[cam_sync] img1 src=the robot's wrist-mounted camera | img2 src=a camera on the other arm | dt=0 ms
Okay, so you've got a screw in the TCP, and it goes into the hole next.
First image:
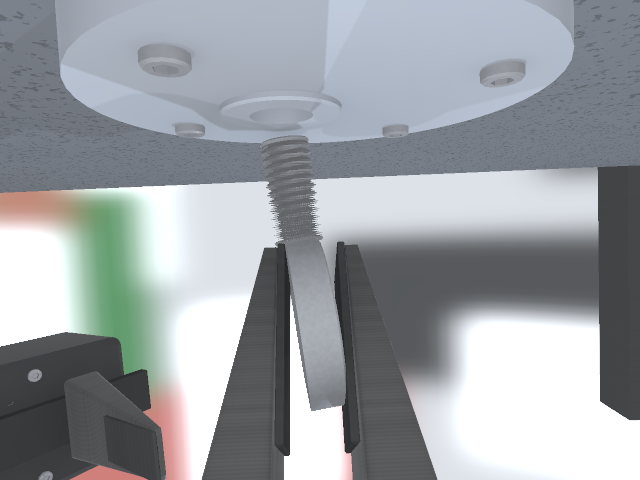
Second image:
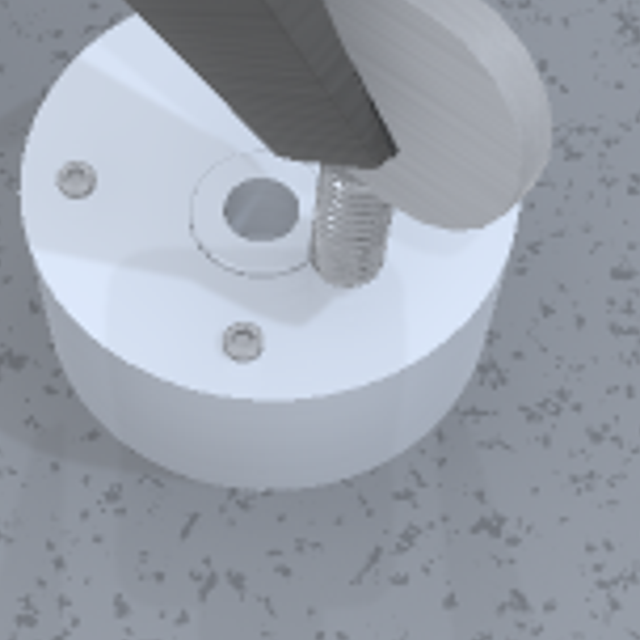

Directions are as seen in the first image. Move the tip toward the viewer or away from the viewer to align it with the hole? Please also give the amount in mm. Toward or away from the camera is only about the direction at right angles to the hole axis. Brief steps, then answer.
The first image: tip at [284, 141], hole at [281, 116]
The second image: tip at [345, 258], hole at [261, 209]
Let g be the gap along the axis, d the offset away from the first image's camera, and s the offset to the right in the first image
s ≈ 0.3 mm
In the first image it looks 4.7 mm out along the axis: 0.97 g + 0.24 d = 4.7
In the second image it looks 11.0 mm across the axis (right is positive): 0.78 d + 0.62 s = 11.0
Solving: g = 1.4 mm, d = 13.9 mm
=> Toward, 13.9 mm
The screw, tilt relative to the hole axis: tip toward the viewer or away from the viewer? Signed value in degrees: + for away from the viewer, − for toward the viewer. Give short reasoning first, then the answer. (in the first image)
Tip at [284, 141]
30 mm back along its center line: [306, 291]
If it were straight, that would be at [291, 293]
The difference has a component of 0.6 px toward the viewer
At about 0.89 px/mm, that's 0.6 / 0.89 = 0.7 mm
Its back end leans asin(0.7 / 30) = 1° that way, so its tip points away from the viewer
=> 1
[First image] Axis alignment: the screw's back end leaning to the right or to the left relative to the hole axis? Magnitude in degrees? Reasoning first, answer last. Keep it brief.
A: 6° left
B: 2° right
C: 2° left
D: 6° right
Tip at [284, 141]
30 mm back along its center line: [306, 291]
If it were straight, that would be at [291, 293]
The difference has a component of 15.4 px to the right
At about 5.03 px/mm, that's 15.4 / 5.03 = 3.1 mm
Its back end leans asin(3.1 / 30) = 6° that way, so its tip points to the left
=> D
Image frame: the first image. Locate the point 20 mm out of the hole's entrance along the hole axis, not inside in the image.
[287, 239]
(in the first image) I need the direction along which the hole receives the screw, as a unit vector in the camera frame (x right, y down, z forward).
[-0.04, -1.00, -0.05]
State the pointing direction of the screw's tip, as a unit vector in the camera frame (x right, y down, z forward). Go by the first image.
[-0.15, -0.99, -0.04]
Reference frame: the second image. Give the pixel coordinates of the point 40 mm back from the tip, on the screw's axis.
[382, 33]
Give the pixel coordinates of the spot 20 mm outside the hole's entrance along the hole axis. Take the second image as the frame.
[262, 118]
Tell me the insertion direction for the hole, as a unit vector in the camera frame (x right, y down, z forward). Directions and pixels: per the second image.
[-0.01, 0.45, 0.89]
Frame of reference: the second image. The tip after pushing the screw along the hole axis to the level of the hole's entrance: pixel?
[345, 264]
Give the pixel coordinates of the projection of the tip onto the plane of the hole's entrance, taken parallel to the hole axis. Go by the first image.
[283, 134]
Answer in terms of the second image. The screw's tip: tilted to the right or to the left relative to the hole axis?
Left
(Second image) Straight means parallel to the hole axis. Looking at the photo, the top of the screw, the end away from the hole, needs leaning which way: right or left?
left
